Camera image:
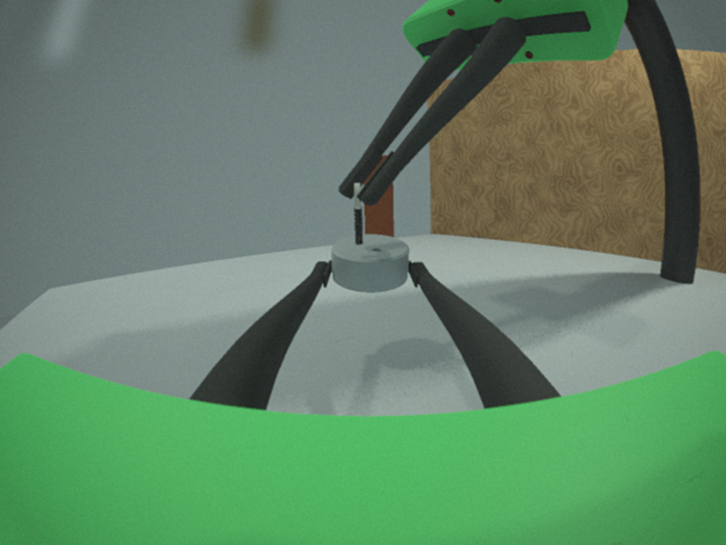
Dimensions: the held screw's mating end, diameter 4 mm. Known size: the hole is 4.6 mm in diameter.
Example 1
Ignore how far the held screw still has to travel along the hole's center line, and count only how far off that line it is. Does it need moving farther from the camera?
Yes.
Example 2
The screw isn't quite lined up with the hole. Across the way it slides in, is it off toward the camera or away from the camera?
toward
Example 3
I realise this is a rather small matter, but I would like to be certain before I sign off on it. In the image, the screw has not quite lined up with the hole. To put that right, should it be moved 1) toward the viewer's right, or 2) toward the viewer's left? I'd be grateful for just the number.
1
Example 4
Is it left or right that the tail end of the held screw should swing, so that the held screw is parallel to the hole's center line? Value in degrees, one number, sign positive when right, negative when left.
+1
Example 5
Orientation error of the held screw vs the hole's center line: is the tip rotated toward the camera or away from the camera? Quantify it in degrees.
away, 1°
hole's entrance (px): (377, 249)
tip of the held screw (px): (358, 243)
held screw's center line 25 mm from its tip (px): (357, 187)
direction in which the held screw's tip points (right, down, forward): [0.02, 0.90, 0.43]
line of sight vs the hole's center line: 70°
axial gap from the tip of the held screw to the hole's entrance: 6.6 mm
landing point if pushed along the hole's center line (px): (358, 257)
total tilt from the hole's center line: 2°
